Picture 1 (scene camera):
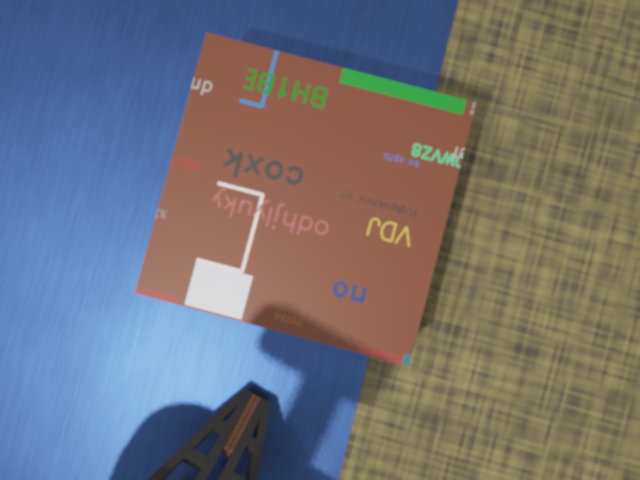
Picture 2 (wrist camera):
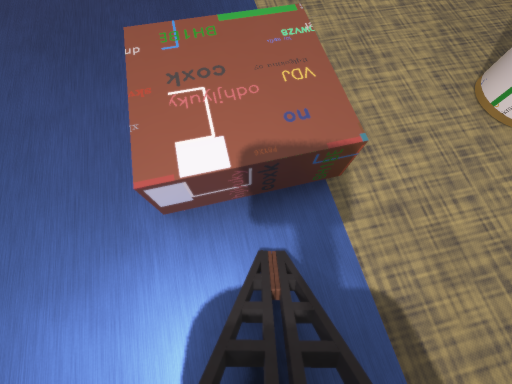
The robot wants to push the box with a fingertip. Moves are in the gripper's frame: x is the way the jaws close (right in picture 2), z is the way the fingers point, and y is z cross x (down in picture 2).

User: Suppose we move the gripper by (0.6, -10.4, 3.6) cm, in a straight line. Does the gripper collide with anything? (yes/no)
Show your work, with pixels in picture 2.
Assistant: Path of the gripper's tip: (271, 255) to (290, 23)
Height above the table: 0.4 cm to 5.2 cm
After 3.7 cm, a finger hits the box at (264, 174).
Answer: yes

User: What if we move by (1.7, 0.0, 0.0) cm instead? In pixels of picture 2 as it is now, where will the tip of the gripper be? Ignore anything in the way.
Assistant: (305, 255)

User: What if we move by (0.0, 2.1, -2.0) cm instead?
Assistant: (271, 320)
